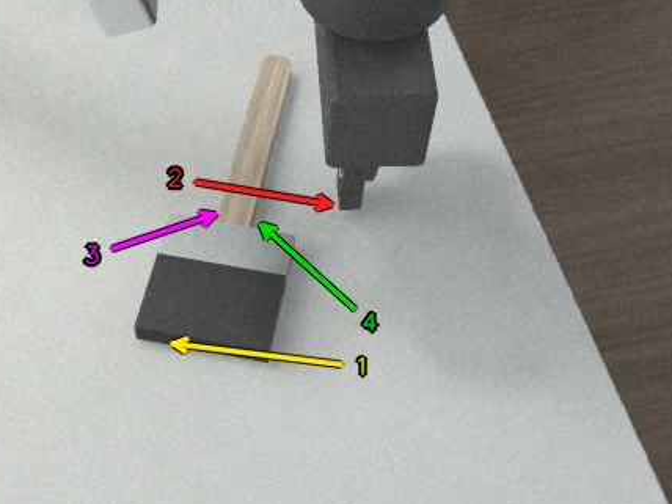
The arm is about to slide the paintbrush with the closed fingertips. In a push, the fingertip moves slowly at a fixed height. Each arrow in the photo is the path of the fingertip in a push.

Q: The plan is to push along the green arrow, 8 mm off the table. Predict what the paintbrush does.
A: It slides, and turns counterclockwise by about 15° (seen from above).
